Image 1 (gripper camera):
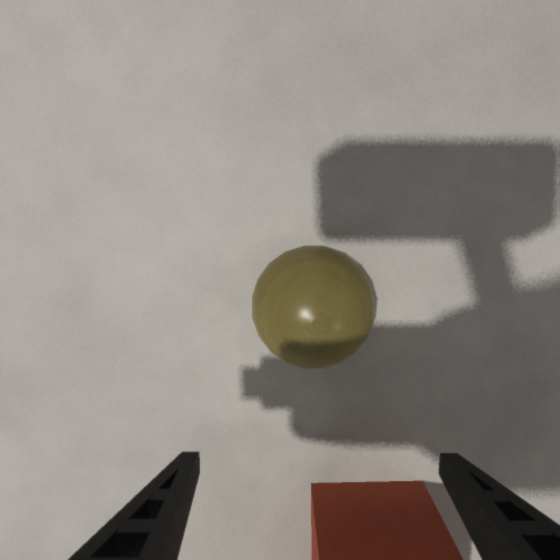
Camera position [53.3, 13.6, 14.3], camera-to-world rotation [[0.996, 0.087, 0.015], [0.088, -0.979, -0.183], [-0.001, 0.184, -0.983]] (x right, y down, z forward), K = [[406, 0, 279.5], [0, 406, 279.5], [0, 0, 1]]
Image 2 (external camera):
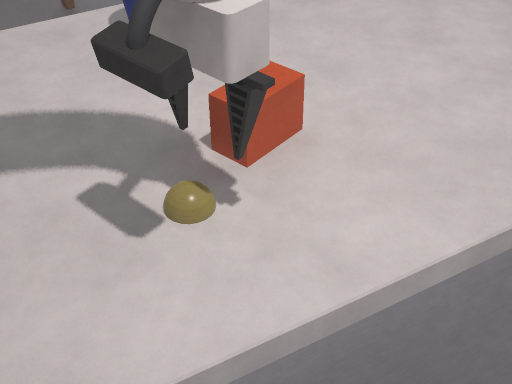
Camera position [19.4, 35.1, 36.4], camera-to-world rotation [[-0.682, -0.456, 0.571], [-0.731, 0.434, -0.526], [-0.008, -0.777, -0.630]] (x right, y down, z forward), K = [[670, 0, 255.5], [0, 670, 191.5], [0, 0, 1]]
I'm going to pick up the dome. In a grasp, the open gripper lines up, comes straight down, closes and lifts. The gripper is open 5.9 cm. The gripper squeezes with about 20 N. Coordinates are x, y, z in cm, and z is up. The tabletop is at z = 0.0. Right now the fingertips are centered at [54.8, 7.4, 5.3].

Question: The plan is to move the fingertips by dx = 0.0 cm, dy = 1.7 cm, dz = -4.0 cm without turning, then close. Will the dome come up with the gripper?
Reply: No

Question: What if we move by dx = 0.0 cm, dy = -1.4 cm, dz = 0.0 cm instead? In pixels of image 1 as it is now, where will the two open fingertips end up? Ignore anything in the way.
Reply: [197, 511] and [430, 512]

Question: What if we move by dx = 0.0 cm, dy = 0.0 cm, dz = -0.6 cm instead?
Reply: [204, 448] and [430, 449]

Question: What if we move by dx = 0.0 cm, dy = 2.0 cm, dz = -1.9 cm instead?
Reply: [216, 356] and [425, 357]

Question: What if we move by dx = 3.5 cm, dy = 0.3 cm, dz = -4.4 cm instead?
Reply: [322, 383] and [490, 384]

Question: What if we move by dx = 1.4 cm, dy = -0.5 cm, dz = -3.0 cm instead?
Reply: [261, 421] and [445, 422]

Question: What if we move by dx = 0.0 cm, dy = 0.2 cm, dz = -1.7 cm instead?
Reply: [212, 418] and [416, 420]
